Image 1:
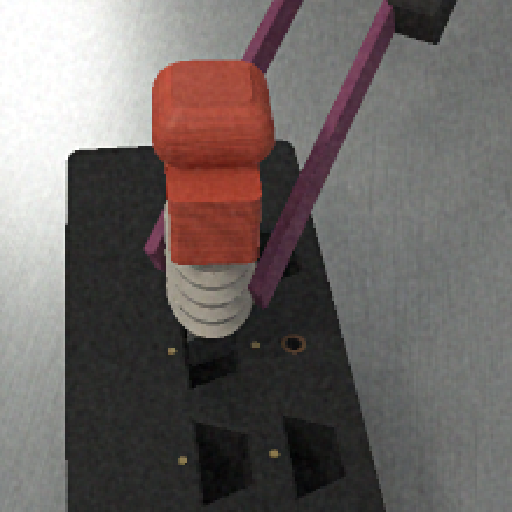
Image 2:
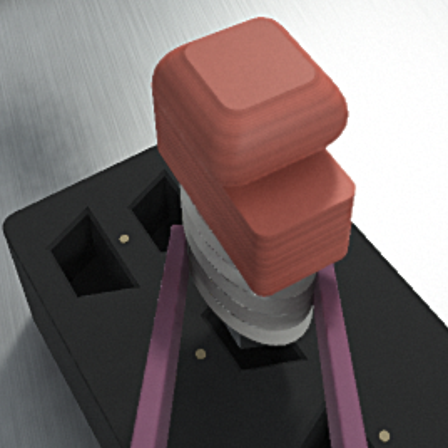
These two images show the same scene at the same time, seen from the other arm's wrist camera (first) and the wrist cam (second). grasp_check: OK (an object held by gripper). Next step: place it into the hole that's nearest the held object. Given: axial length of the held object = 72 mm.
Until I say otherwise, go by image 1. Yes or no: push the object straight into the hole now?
No. Roll the object 2.9° counterclockwise, as seen from its rear end. Then slide it straight in.
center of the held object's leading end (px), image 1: [210, 338]
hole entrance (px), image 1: [210, 348]
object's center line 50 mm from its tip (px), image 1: [211, 171]
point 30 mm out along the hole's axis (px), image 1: [211, 256]
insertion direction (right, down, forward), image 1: [-0.05, 0.66, 0.75]
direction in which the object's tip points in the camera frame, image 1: [-0.04, 0.66, 0.75]
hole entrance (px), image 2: [246, 327]
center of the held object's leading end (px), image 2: [246, 318]
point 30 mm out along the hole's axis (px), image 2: [246, 244]
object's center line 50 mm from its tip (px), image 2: [248, 160]
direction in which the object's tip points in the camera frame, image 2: [-0.01, 0.71, 0.70]
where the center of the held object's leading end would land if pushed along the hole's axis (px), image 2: [246, 327]
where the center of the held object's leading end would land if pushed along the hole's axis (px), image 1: [210, 348]
